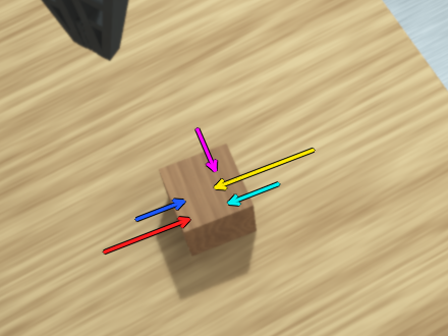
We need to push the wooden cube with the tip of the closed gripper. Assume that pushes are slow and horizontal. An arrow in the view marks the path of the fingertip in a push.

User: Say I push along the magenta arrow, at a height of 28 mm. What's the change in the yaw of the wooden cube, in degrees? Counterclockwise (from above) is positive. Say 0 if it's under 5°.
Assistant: -23
